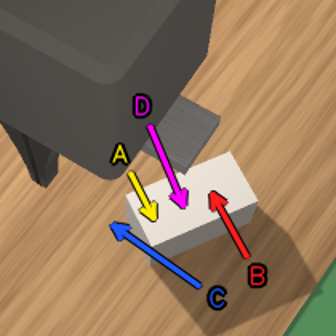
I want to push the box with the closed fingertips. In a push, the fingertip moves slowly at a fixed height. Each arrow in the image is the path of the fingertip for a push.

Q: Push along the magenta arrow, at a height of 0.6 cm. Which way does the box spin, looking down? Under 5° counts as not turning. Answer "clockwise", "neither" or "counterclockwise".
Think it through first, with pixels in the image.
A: The push goes from [150, 126] to [183, 205].
In the image, it goes mostly down.
The center of mass is at [189, 209]. Projected to the push's height, it's at [188, 215].
The push's line passes through the center of mass.
Pushing down, through the center of mass, slides it with almost no turn.
Answer: neither
